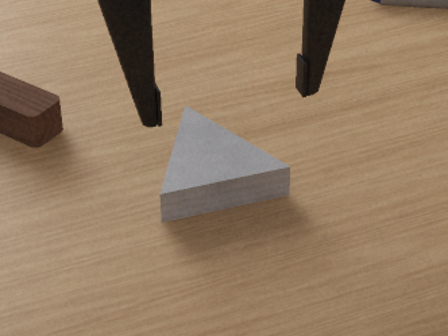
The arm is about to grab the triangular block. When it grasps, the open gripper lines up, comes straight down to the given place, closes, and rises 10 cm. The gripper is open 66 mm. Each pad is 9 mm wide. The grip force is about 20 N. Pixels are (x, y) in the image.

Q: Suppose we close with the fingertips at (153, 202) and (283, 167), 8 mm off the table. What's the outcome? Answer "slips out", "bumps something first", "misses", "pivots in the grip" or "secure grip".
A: secure grip
